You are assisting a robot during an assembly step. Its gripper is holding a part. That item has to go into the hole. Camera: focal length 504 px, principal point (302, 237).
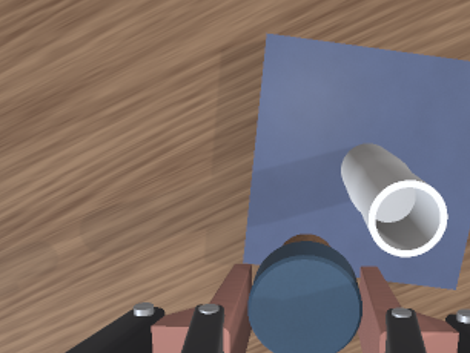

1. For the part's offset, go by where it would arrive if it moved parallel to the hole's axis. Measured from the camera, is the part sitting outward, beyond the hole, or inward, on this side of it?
Outward

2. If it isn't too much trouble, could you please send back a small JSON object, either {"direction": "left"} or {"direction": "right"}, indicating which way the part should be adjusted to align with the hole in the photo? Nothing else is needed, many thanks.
{"direction": "right"}

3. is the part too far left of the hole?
yes

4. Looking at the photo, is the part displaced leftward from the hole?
Yes
